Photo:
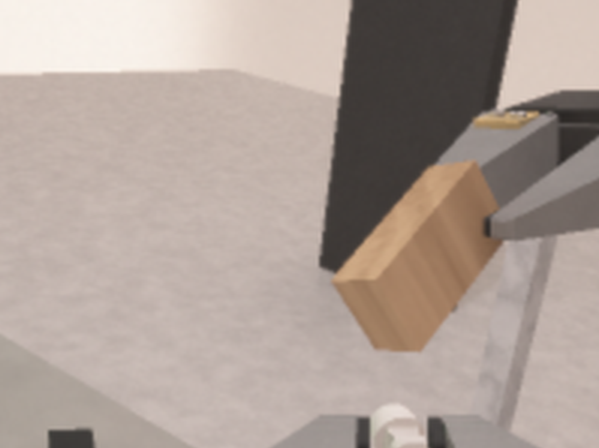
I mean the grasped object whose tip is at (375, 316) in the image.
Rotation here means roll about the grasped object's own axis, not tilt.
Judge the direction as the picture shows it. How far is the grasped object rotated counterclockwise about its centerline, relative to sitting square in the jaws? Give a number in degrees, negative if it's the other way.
13
